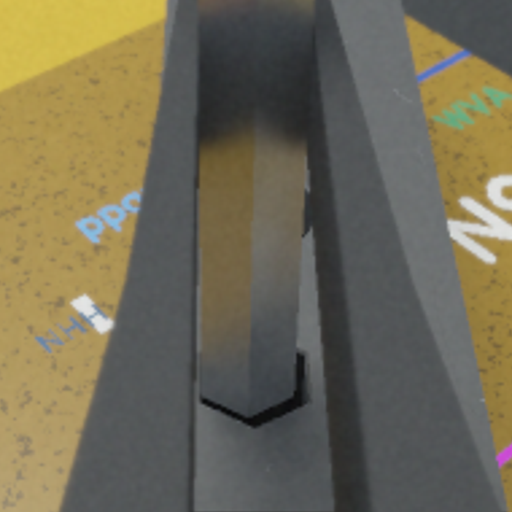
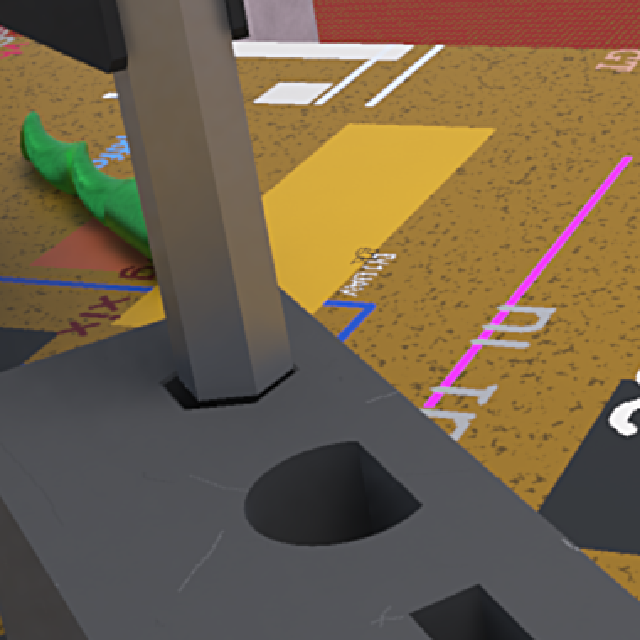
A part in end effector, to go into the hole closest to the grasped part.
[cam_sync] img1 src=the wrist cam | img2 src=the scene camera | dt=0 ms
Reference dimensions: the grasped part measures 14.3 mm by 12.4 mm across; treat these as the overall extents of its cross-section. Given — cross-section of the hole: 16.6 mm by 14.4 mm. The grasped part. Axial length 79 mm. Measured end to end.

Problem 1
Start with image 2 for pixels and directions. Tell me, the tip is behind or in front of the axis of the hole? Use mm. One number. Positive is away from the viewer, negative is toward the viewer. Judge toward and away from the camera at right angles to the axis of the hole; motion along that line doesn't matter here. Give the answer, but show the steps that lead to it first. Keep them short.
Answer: Image 2: tip at (236, 372), hole at (229, 376)
Image 1: tip at (247, 375), hole at (254, 376)
Let g be the gap along the axis, d the offset away from image 2's camera, and s the offset to the right in image 2
s ≈ 0.9 mm
In image 2 it looks 0.2 mm out along the axis: 0.89 g + 0.45 d = 0.2
In image 1 it looks 0.1 mm out along the axis: 0.65 g - 0.74 d + 0.17 s = 0.1
Solving: g = 0.1 mm, d = 0.2 mm
Answer: 0.2
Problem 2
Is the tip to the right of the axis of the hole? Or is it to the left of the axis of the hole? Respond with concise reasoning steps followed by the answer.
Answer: Tip at (236, 372), hole at (229, 376)
Gap along the axis ≈ 0.2 mm
Pushed straight in, it lands at (236, 373)
Its miss has a component of 7.6 px to the right
Scale that way ≈ 8.29 px/mm
Offset = 7.6 / 8.29 = 0.9 mm
Answer: right
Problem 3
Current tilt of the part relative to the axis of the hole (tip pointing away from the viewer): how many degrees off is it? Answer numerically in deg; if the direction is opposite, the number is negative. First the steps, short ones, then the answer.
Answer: Tip at (236, 372)
30 mm back along its center line: (190, 148)
If it were straight, that would be at (190, 148)
The difference has a component of 0.2 px toward the viewer
At about 2.94 px/mm, that's 0.2 / 2.94 = 0.1 mm
Its tail end leans asin(0.1 / 30) = 0° that way
Answer: 0
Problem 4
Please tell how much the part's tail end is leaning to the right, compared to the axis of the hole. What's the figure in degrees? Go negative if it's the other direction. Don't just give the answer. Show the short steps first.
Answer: Tip at (236, 372)
30 mm back along its center line: (190, 148)
If it were straight, that would be at (190, 148)
The difference has a component of 0.2 px to the right
At about 8.75 px/mm, that's 0.2 / 8.75 = 0.0 mm
Its tail end leans asin(0.0 / 30) = 0° that way
Answer: 0
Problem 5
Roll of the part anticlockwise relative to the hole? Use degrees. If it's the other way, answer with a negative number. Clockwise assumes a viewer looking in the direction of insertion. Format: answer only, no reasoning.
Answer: 0
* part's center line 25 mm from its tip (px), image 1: (250, 240)
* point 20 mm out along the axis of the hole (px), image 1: (256, 270)
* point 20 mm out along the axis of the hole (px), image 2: (198, 229)
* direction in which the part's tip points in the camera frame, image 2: [0.09, 0.91, 0.41]
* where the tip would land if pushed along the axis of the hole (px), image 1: (247, 376)
